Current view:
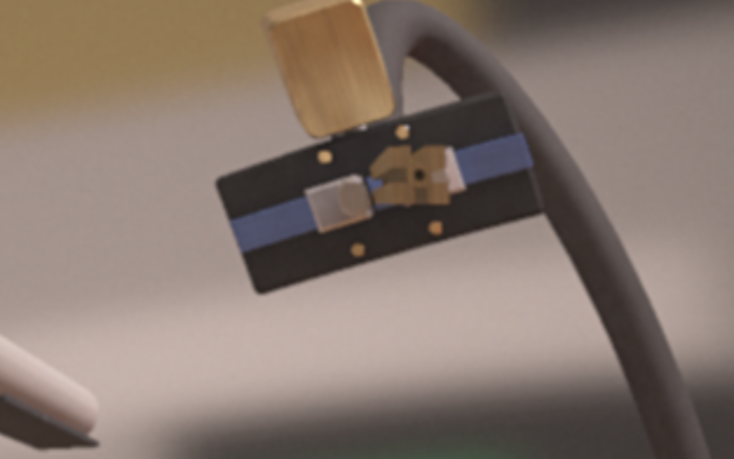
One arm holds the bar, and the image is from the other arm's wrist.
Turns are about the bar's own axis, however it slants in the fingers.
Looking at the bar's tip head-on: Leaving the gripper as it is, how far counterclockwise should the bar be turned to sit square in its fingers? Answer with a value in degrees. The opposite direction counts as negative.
16

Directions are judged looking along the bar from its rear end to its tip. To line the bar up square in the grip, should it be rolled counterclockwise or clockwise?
Clockwise
